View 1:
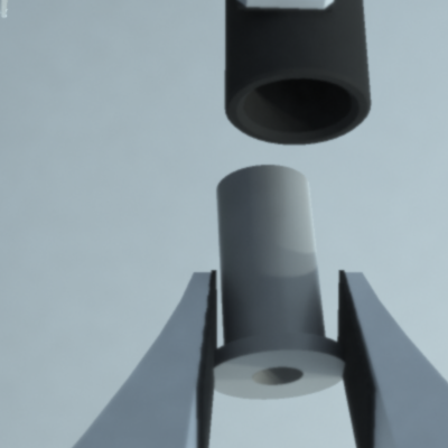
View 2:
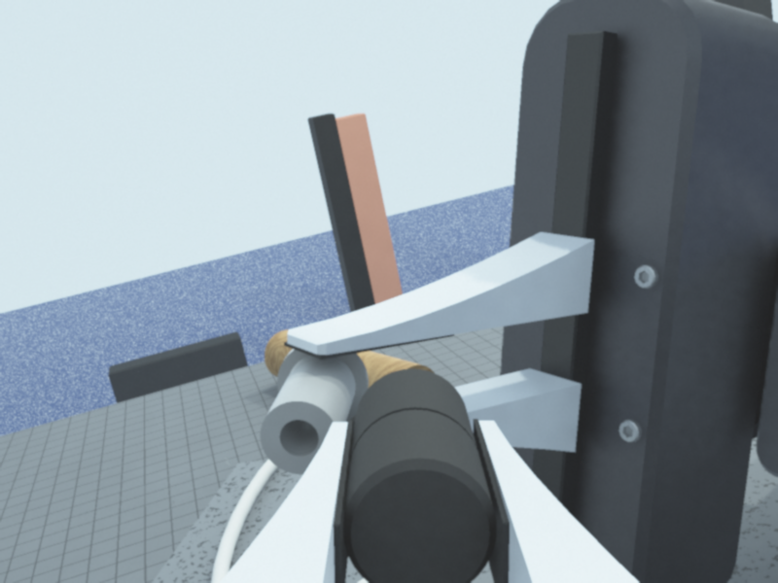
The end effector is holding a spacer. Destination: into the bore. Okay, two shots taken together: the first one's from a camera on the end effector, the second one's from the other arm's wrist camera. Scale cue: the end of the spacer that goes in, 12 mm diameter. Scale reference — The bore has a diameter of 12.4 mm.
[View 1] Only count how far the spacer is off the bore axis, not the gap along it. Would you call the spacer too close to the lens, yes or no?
No
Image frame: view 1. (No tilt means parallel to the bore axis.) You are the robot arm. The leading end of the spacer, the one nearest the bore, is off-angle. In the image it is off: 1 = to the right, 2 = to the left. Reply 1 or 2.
2
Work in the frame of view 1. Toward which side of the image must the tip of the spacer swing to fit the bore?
Right
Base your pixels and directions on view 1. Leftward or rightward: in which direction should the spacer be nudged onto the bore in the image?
Rightward
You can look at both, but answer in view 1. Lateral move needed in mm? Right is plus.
4.5 mm
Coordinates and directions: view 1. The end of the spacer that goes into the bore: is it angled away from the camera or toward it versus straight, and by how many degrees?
Away from the camera, 4.0°
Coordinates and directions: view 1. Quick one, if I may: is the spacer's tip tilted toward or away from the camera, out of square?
Away
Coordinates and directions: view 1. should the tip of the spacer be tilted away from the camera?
no
